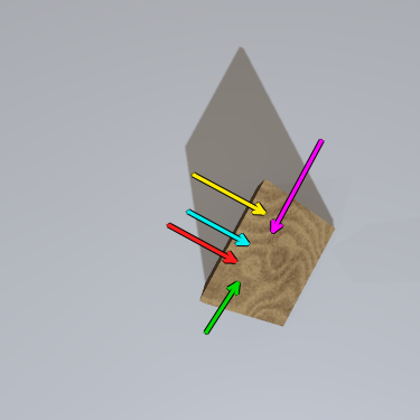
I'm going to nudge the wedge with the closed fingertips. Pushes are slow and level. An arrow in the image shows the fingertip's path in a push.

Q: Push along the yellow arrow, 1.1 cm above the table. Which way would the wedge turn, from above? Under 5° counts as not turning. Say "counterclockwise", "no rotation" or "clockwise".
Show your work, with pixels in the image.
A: The push goes from [193, 174] to [263, 212].
In the image, it goes mostly right.
The center of mass is at [260, 252].
The push's line passes above the center of mass.
Pushing right, above the center of mass, turns it clockwise.
Answer: clockwise
